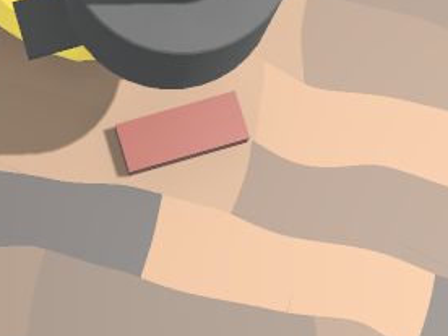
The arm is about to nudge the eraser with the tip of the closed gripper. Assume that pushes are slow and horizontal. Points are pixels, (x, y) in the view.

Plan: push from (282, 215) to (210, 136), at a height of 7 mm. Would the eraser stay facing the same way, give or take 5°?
No.
